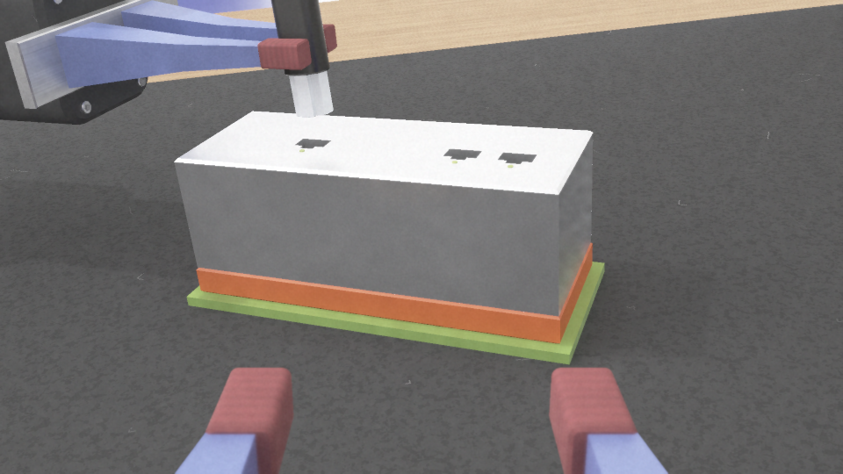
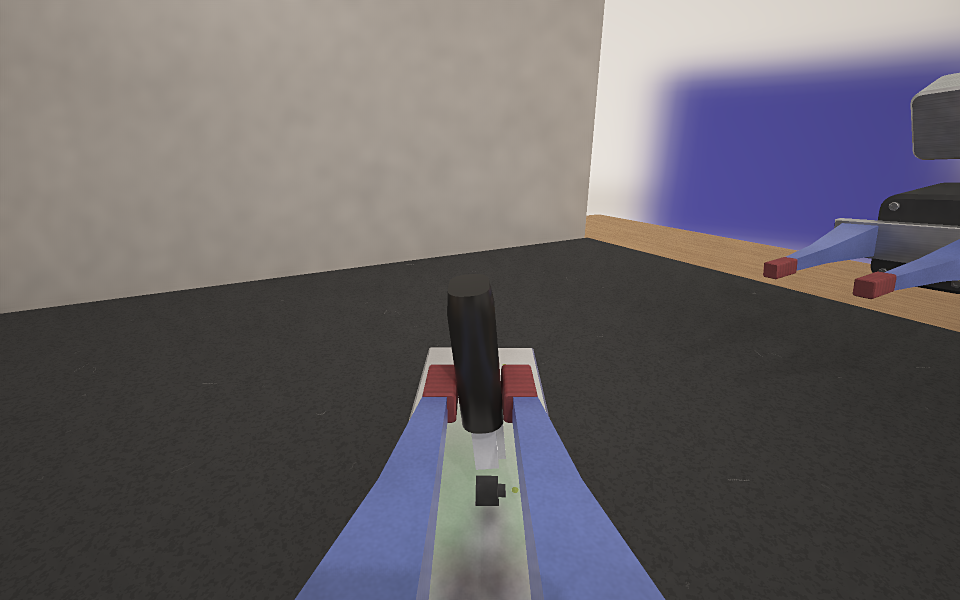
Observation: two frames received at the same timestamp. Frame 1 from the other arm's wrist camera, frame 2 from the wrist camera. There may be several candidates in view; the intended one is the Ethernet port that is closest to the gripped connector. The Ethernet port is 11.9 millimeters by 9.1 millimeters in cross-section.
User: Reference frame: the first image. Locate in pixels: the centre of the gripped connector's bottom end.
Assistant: (315, 113)

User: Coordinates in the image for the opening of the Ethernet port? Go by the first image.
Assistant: (313, 142)

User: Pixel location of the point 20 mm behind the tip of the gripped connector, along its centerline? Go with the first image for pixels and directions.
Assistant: (305, 57)

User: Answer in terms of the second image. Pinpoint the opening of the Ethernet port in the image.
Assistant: (487, 490)

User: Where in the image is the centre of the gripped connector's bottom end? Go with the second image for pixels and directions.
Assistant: (487, 454)

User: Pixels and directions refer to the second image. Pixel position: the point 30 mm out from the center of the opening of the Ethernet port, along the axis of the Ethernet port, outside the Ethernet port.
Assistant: (487, 405)

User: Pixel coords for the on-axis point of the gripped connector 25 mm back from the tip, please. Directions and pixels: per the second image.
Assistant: (479, 386)

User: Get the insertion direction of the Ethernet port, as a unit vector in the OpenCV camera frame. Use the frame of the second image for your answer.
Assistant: [0.00, 0.94, 0.34]

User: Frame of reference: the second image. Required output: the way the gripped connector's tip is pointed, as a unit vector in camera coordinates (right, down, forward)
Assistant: [0.09, 0.90, 0.43]

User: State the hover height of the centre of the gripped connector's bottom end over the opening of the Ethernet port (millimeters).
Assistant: 11.2

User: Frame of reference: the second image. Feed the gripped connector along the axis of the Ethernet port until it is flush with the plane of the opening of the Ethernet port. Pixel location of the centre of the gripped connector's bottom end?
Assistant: (486, 483)

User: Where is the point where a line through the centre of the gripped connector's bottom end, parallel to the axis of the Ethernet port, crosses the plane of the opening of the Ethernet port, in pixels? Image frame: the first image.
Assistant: (319, 143)

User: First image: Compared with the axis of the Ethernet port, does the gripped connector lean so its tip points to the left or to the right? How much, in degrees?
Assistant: 2 deg right

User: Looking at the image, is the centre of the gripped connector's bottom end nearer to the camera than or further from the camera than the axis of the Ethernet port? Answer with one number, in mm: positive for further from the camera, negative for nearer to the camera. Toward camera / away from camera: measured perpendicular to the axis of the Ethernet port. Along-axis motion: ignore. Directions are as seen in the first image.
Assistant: -1.2

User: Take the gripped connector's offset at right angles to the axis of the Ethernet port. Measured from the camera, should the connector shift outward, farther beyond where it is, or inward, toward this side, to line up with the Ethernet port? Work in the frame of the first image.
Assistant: Outward

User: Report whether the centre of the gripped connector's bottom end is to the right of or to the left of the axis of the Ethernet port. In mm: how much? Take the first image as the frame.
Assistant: 2.2 mm right

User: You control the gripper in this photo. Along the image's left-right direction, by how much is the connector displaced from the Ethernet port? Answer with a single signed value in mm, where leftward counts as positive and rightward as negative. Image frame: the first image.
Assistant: -2.2 mm

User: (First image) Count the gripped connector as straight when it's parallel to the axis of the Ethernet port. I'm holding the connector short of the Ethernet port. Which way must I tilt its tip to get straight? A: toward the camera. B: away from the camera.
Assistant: B
